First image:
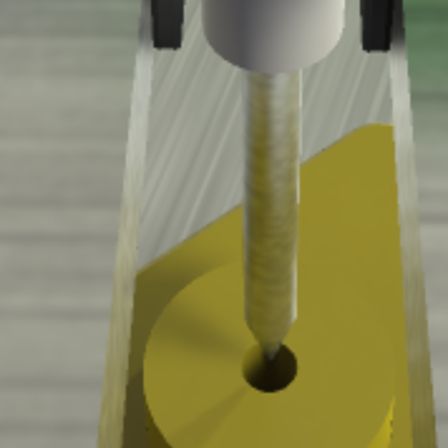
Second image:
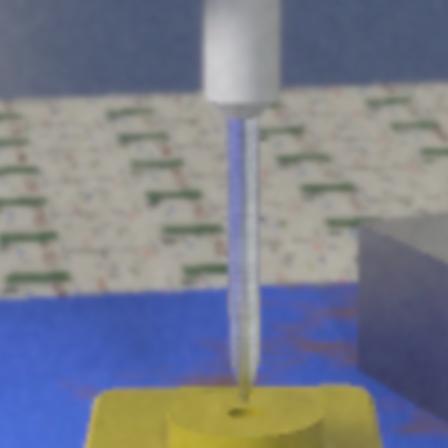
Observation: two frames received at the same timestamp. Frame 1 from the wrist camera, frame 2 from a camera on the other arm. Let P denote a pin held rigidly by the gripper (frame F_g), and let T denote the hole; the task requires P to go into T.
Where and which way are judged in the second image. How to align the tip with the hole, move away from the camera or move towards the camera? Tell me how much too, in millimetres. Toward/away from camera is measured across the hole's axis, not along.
0.0 mm
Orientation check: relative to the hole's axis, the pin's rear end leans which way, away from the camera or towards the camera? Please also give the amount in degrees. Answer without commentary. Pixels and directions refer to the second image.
0°
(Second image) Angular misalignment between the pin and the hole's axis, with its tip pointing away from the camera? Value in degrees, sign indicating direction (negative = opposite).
0
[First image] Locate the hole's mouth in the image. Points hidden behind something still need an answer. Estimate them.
(269, 366)
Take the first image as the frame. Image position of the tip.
(269, 357)
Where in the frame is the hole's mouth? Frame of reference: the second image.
(245, 412)
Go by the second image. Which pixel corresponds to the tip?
(245, 402)
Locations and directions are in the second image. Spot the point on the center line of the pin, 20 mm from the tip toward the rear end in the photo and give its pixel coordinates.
(243, 205)
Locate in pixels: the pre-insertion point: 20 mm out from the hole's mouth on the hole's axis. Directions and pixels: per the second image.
(243, 216)
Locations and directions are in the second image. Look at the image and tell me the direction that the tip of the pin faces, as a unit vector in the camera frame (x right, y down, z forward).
[0.02, 0.92, 0.39]
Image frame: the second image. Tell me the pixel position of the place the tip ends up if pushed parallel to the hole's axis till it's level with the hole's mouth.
(245, 412)
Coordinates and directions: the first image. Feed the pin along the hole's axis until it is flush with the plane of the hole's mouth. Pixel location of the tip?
(269, 366)
